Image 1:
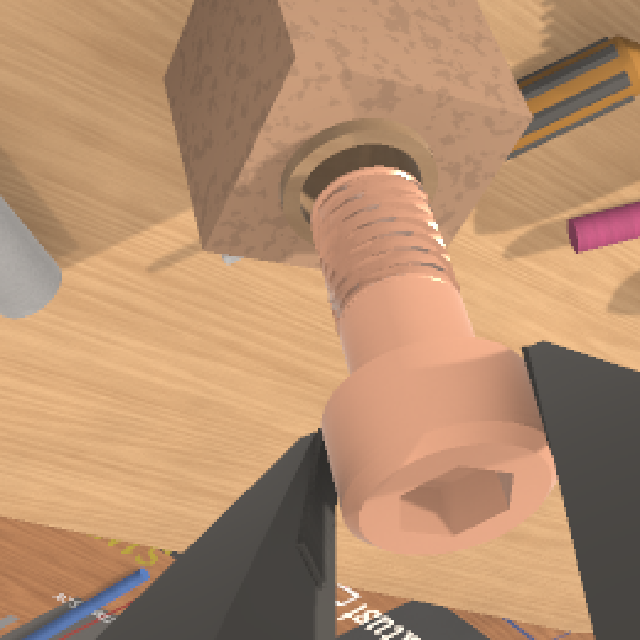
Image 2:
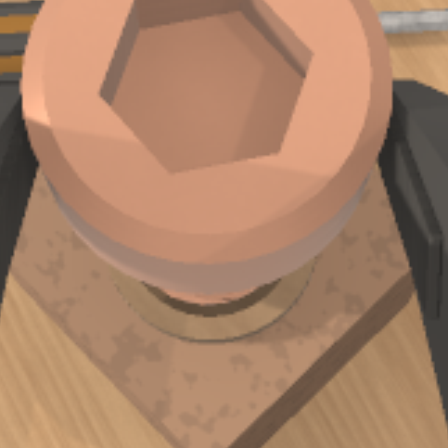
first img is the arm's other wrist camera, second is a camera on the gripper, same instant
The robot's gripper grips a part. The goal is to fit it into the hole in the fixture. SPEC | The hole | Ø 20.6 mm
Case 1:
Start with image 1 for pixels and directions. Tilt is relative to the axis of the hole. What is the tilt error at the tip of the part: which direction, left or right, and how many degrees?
Right, 2°
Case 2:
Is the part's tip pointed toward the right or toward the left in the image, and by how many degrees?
Toward the right, 2°
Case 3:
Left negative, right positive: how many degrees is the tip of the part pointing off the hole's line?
2°
